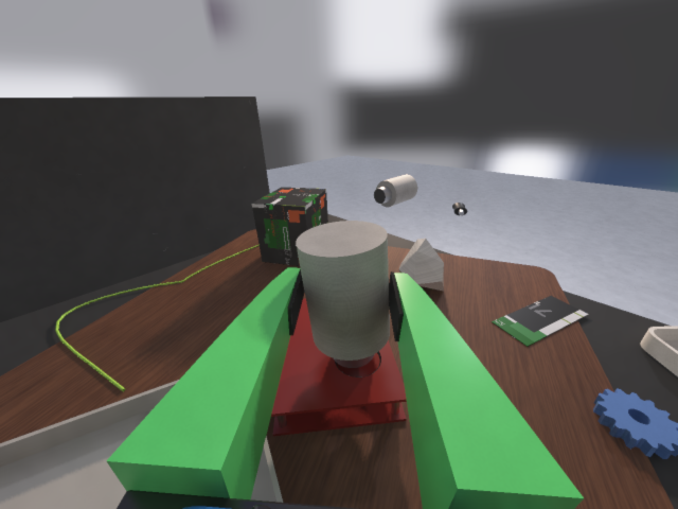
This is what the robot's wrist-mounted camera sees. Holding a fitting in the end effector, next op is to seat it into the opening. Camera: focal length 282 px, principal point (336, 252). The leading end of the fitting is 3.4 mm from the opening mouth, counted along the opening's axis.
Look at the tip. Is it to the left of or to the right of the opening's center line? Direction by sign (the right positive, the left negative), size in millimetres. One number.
-2.9
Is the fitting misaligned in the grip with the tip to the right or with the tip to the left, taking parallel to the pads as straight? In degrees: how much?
7° right
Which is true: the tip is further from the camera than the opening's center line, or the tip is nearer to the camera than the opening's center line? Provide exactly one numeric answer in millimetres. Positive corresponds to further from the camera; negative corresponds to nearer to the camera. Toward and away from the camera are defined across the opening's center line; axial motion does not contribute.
2.0
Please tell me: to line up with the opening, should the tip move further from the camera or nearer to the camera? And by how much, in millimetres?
2.0 mm nearer
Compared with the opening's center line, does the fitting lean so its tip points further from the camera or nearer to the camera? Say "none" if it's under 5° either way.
none
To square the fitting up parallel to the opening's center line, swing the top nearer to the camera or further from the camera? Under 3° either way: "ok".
ok
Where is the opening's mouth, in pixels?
(357, 357)
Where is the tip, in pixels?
(353, 351)
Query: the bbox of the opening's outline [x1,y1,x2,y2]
[335, 341, 379, 376]
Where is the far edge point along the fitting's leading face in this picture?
(353, 336)
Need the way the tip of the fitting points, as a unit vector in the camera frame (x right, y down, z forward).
[0.10, 0.90, 0.43]
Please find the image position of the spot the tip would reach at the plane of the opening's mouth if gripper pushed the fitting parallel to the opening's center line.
(353, 355)
